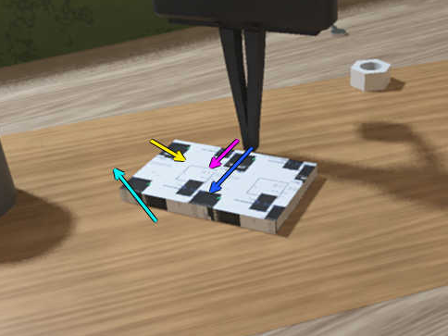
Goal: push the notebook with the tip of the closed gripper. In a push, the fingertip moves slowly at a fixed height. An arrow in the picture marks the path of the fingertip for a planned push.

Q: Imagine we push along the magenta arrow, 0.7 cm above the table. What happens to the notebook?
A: It slides, and turns counterclockwise by about 10° (seen from above).
